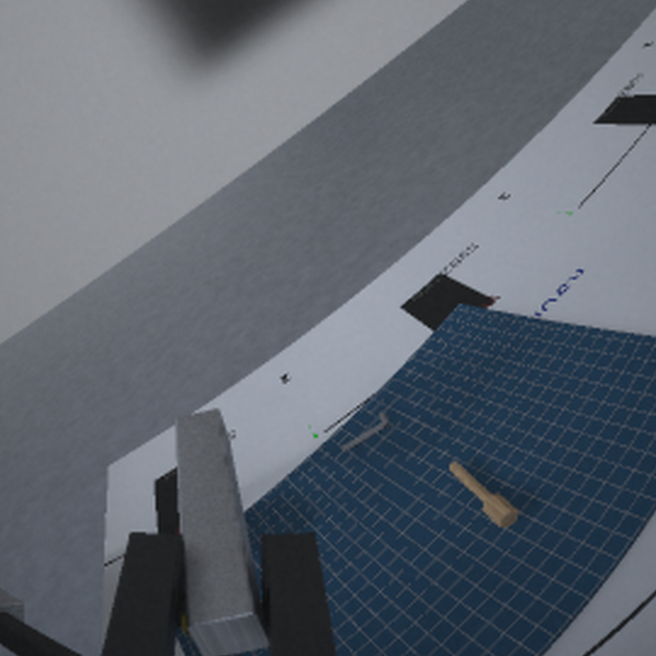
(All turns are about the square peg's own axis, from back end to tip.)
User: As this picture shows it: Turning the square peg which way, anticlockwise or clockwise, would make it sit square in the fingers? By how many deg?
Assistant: 13° clockwise
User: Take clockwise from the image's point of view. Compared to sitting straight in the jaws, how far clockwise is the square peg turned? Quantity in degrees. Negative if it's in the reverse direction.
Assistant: -13
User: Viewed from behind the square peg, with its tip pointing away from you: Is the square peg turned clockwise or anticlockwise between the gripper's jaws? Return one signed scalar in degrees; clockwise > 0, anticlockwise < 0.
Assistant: -13
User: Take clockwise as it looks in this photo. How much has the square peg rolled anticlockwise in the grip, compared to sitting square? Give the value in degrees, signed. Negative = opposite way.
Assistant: 13
